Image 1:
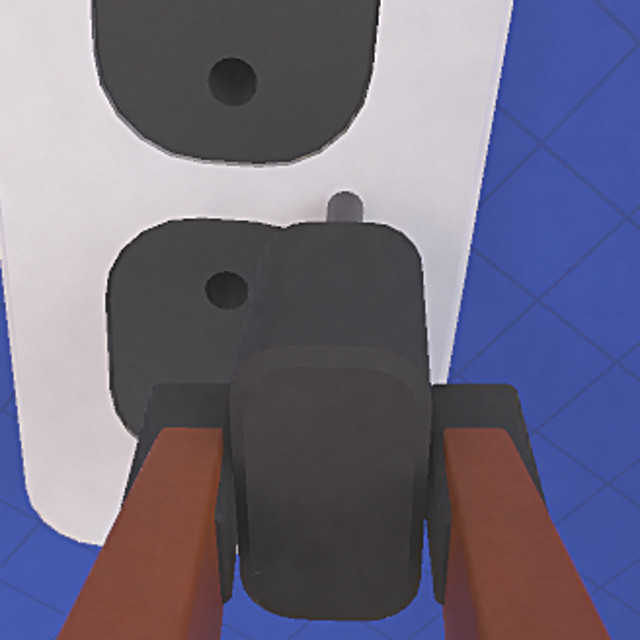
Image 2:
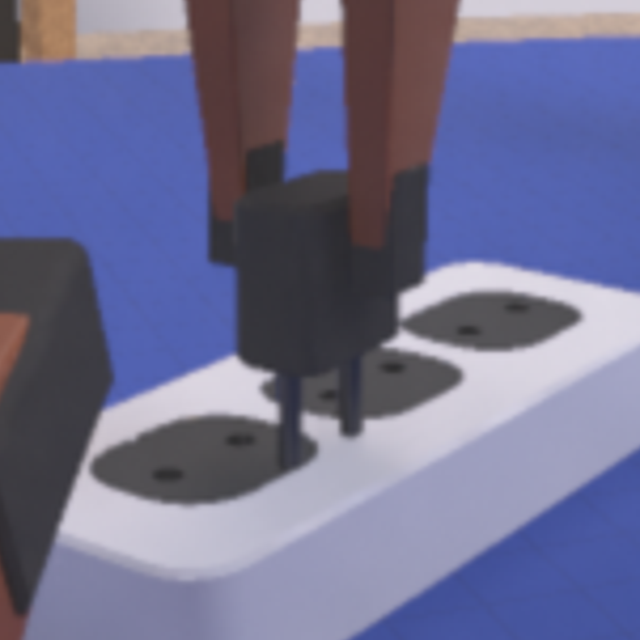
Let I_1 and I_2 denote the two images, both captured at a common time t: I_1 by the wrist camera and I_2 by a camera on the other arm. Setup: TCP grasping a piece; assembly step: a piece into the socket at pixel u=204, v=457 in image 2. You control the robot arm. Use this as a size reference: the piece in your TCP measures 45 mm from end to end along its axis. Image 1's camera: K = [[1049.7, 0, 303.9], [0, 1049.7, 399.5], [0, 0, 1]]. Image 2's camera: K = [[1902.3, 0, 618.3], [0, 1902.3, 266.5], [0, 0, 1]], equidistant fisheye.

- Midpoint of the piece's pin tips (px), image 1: (344, 277)
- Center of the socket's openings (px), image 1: (225, 353)
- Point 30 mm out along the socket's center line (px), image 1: (201, 502)
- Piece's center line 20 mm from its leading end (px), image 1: (339, 360)
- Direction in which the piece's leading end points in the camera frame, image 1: [0.06, -0.55, 0.83]
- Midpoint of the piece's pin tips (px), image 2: (321, 450)
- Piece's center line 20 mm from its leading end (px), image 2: (320, 335)
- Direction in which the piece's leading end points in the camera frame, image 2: [-0.03, 0.97, 0.24]
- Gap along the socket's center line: 0.6 mm
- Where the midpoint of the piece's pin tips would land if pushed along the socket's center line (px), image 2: (321, 454)
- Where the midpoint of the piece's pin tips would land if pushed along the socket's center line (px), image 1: (344, 275)

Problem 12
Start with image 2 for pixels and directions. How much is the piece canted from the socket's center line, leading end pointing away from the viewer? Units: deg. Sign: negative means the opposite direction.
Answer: -3

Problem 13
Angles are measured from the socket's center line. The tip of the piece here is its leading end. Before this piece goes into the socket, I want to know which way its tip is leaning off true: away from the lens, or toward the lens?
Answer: Toward the lens

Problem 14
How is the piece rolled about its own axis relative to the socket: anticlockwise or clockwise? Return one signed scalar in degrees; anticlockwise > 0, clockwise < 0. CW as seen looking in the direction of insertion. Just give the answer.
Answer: 5

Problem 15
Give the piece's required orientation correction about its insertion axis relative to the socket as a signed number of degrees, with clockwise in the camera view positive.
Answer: 5°

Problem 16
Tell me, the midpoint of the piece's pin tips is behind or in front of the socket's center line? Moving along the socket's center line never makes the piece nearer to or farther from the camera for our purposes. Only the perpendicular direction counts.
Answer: Behind

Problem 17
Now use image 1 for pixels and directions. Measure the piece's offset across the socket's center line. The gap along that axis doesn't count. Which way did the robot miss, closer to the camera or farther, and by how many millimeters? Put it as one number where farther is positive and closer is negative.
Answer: -13.1 mm
